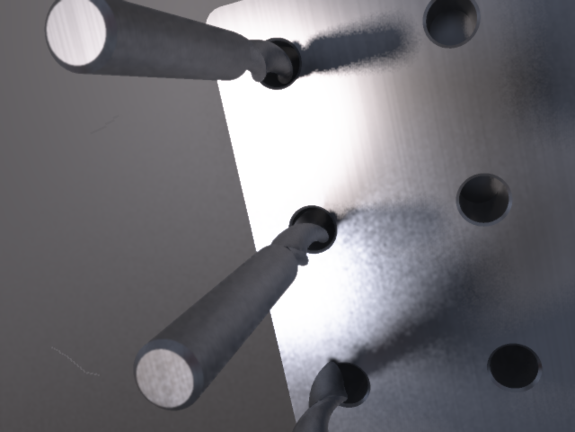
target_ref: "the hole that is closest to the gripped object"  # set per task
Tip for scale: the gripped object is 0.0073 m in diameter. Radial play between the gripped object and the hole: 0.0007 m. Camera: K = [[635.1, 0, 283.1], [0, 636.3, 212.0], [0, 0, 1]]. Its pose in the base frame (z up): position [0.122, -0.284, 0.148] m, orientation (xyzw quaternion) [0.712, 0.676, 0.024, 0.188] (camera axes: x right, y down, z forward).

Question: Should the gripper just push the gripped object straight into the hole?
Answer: Not yet. Move the gripped object 2.6 mm right and 1.1 mm to the far side. Then slide it straight in.
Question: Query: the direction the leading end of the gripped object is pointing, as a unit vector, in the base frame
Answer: [0.10, 0.01, -0.99]
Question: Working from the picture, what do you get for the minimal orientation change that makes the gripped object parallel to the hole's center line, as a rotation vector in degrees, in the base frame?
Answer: [1, -1, 0]
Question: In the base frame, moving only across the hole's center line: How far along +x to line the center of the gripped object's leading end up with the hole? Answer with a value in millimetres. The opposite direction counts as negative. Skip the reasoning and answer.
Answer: 1.9
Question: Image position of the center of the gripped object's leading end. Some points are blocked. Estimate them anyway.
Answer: (334, 377)
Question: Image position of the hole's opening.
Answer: (346, 385)
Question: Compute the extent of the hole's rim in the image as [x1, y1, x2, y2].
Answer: [325, 364, 367, 405]
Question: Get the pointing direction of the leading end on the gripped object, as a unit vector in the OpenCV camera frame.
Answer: [0.24, -0.20, 0.95]
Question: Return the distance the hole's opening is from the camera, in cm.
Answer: 13.4 cm
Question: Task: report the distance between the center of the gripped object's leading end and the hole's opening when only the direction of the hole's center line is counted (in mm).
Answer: 1.2 mm
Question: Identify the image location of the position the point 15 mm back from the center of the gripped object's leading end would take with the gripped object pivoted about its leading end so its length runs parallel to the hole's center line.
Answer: (320, 413)
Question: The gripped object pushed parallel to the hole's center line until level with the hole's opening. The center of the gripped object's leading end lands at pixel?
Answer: (335, 375)
